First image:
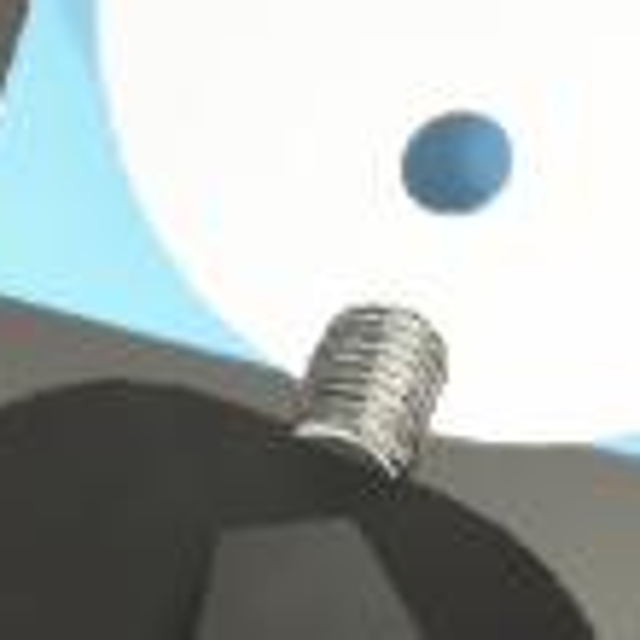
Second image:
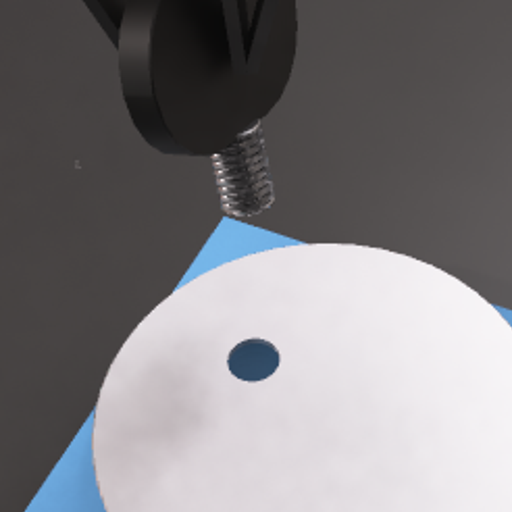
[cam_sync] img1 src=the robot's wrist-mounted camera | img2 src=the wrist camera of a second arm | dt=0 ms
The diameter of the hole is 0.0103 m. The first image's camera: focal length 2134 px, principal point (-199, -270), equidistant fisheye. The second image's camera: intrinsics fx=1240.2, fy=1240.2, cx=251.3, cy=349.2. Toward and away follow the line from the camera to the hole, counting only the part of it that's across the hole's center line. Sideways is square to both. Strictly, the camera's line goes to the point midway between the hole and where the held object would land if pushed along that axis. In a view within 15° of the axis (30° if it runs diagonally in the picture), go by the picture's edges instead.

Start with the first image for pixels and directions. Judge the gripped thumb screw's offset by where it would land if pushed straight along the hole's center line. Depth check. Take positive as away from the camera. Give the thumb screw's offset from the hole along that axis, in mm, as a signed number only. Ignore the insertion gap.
-3.9
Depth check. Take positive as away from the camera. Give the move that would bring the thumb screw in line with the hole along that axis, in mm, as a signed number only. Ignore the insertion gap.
+3.9
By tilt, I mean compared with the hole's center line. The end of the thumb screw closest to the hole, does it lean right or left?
It leans right.
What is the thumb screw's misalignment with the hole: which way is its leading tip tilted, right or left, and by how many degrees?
Right, 22.4 degrees
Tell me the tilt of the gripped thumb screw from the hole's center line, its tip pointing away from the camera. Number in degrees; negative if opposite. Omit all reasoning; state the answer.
-2.2
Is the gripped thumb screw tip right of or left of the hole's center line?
Left
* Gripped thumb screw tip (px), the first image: (386, 351)
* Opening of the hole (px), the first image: (457, 164)
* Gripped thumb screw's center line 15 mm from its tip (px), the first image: (329, 486)
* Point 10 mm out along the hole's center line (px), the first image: (476, 214)
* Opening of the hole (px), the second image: (253, 359)
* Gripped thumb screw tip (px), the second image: (248, 204)
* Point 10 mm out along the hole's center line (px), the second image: (248, 329)
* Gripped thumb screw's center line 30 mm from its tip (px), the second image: (214, 40)
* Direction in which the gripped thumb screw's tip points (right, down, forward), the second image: [0.18, 0.83, 0.52]
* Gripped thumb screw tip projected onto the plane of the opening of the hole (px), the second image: (265, 317)
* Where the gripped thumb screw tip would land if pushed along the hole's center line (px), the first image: (339, 161)
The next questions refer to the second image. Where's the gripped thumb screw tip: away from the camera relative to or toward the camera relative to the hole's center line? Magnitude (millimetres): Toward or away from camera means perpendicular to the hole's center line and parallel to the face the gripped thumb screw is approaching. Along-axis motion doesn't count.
Away, 9.7 mm
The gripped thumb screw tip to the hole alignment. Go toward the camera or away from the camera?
Toward
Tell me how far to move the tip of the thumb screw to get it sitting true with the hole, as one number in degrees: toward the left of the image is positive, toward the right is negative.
2.8°
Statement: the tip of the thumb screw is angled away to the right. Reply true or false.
true
